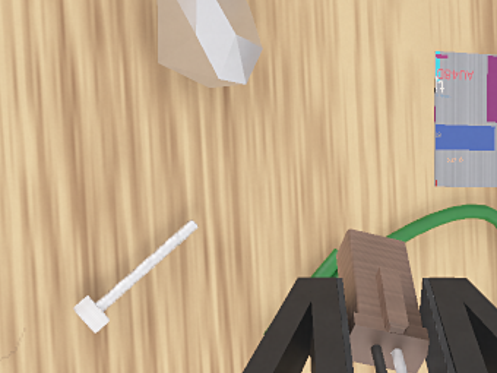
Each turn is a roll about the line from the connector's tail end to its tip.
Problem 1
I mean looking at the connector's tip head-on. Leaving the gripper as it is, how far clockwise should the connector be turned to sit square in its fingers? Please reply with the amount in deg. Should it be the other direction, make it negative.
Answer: 17

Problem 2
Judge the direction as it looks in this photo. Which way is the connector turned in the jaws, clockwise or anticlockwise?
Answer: Clockwise
